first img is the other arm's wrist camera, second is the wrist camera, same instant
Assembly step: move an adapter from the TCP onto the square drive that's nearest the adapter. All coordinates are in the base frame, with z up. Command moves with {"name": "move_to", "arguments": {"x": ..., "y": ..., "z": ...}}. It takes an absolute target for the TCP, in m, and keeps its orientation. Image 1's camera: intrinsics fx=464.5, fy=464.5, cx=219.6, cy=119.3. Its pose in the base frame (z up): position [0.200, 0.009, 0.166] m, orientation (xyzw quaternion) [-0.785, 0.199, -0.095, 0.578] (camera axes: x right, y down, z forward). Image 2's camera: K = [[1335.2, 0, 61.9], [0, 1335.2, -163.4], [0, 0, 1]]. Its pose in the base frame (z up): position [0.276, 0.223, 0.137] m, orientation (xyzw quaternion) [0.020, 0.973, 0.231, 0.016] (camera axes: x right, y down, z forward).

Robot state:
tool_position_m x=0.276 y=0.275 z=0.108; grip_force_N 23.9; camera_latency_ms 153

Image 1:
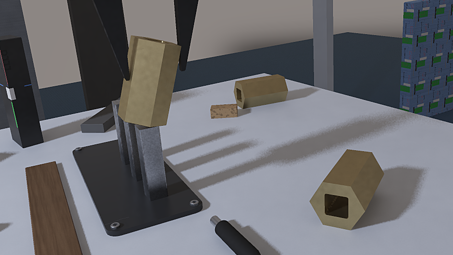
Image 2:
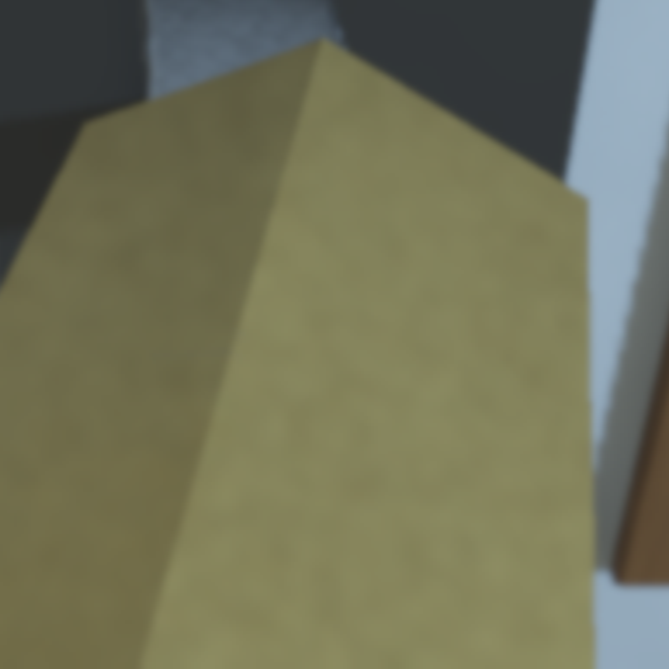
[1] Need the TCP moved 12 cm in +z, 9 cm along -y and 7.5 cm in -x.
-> {"name": "move_to", "arguments": {"x": 0.201, "y": 0.185, "z": 0.228}}
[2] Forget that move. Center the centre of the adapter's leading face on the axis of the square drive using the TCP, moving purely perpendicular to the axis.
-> {"name": "move_to", "arguments": {"x": 0.279, "y": 0.276, "z": 0.108}}
